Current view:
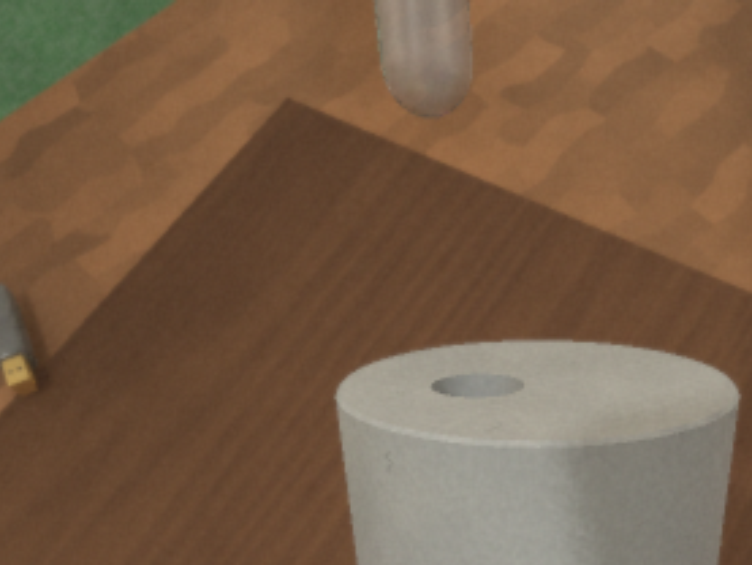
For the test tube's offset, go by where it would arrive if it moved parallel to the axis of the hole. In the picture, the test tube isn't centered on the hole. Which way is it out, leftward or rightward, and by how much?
Leftward, 3 mm
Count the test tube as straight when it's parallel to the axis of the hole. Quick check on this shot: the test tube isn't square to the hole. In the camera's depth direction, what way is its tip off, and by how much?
Toward the camera, 5°
